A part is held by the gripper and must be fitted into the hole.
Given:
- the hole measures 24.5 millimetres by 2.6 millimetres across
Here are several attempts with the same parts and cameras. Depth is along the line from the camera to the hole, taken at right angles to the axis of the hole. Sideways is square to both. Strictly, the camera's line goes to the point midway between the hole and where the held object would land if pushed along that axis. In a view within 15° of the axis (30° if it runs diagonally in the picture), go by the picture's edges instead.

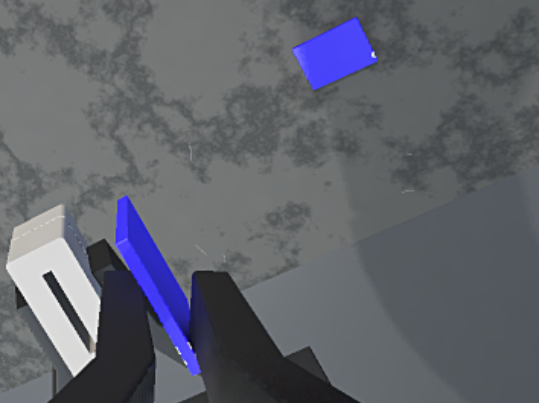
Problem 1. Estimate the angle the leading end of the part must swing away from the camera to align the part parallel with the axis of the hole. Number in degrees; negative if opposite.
-8
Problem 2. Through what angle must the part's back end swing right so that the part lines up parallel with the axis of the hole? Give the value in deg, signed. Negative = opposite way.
3
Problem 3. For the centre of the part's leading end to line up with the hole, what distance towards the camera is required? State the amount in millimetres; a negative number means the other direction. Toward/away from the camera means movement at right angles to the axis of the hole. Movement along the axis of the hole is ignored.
-26
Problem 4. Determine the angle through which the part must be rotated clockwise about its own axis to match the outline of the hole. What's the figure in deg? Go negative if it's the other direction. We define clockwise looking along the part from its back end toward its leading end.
2
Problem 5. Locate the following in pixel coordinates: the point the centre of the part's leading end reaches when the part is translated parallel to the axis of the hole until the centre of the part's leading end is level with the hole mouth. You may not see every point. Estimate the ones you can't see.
(140, 204)

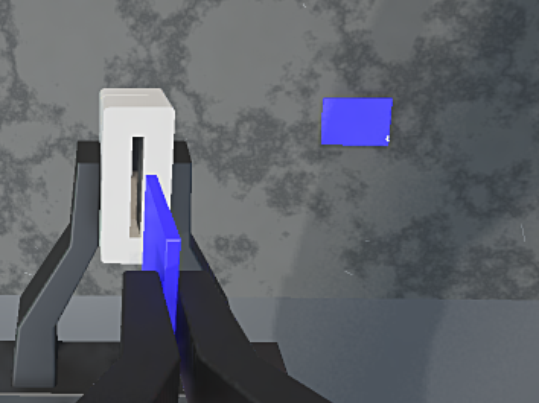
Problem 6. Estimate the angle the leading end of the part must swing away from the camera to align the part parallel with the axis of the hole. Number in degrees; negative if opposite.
0
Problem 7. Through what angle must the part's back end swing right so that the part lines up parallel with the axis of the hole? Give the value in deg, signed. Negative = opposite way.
0
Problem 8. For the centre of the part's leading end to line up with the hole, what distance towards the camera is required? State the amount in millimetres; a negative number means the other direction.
0
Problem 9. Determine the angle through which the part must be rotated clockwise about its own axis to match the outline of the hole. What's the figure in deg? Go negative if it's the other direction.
0
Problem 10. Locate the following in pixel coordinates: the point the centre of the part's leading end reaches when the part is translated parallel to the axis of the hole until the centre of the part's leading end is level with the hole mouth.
(136, 188)

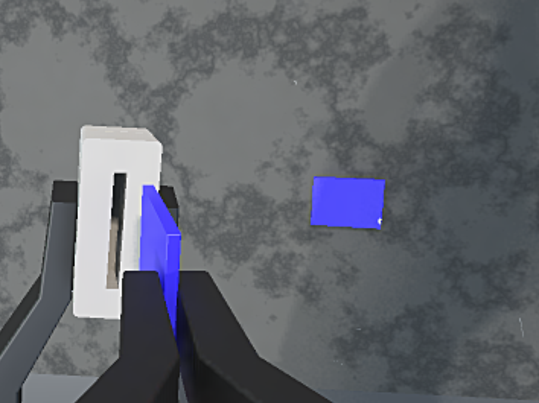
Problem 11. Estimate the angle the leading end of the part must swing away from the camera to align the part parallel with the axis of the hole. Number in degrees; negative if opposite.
2
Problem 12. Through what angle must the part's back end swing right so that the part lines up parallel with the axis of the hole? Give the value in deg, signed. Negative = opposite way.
0
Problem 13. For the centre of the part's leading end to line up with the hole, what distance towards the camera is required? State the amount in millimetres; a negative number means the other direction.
2
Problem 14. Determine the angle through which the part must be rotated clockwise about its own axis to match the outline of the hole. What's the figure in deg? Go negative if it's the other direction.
3
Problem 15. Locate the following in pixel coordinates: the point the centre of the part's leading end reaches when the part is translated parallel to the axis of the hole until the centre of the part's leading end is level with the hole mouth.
(141, 234)

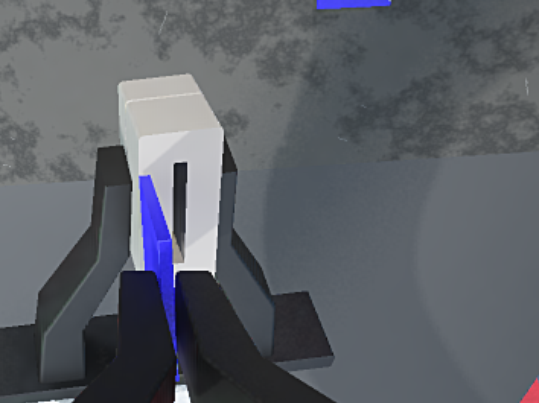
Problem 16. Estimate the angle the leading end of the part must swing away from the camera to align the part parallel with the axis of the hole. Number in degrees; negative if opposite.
-16
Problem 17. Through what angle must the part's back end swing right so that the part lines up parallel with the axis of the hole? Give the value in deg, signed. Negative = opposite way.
1
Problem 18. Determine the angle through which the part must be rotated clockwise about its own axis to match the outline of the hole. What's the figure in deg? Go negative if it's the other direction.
1
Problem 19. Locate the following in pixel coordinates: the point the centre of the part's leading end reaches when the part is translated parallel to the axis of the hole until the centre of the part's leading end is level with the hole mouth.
(144, 222)

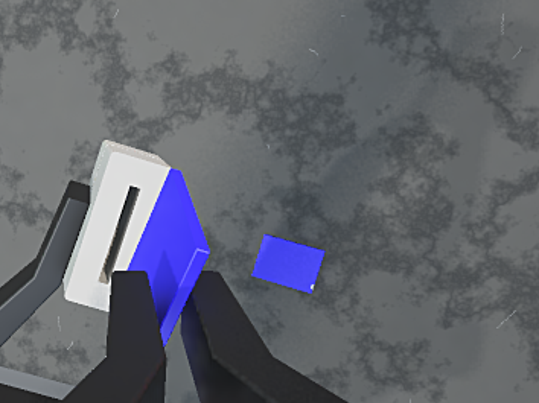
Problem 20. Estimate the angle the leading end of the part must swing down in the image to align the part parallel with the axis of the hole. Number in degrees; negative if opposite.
13
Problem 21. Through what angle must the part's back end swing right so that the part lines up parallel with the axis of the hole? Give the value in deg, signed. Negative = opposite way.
2
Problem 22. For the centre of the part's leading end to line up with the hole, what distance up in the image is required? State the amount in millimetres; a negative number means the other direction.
-10
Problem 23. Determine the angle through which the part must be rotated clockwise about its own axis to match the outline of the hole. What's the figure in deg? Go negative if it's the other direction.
-1
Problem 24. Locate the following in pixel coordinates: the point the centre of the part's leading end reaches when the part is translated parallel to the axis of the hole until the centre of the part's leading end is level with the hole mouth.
(131, 193)

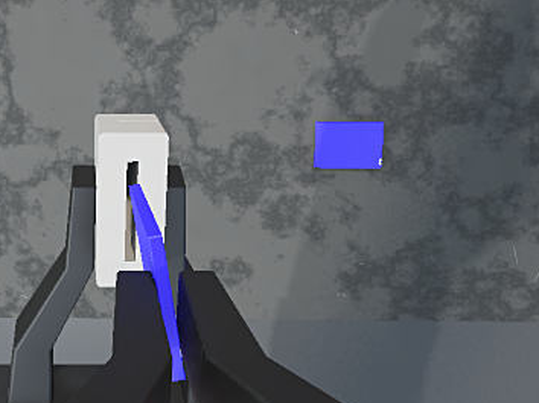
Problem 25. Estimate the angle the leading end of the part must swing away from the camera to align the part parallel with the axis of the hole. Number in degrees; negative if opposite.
-2
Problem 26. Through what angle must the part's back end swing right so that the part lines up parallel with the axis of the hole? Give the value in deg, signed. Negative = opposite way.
-1
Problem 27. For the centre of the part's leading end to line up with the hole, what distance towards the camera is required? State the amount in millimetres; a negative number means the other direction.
-3
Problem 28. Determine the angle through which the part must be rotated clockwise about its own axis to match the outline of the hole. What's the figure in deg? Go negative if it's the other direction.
11
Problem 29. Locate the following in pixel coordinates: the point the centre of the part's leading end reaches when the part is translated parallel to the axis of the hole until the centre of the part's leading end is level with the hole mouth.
(132, 200)

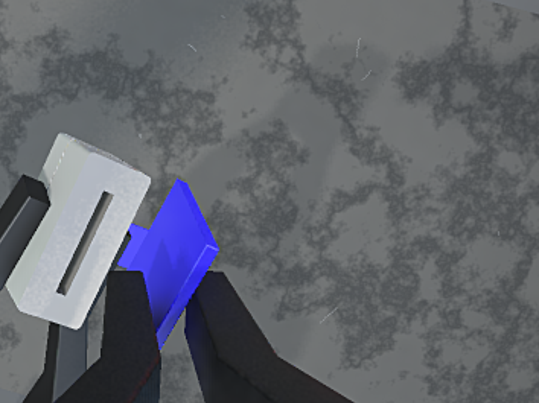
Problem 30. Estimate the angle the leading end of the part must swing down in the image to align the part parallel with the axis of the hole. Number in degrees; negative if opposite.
3
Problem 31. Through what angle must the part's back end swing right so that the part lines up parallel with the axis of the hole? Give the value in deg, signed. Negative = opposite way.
17
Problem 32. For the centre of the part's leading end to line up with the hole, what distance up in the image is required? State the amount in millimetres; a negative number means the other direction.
-7
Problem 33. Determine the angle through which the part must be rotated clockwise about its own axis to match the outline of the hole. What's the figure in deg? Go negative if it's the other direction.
1
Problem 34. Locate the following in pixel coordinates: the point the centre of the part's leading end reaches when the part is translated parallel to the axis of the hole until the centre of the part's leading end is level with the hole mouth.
(120, 209)

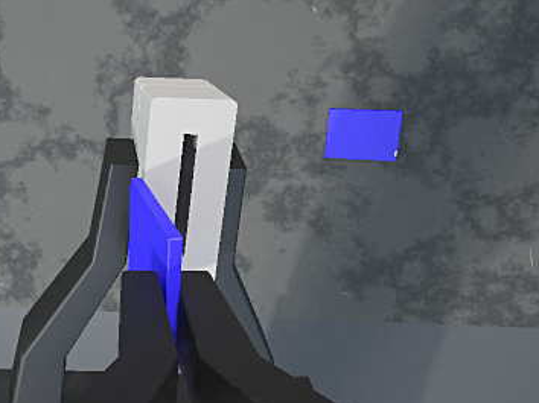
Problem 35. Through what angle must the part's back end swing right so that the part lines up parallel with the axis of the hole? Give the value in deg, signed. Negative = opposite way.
-3
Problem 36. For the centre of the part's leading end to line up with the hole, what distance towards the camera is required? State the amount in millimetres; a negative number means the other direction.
3
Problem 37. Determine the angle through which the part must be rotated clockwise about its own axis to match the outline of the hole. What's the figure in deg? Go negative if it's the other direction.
3
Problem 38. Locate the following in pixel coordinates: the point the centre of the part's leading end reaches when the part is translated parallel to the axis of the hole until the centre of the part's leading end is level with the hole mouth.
(134, 236)
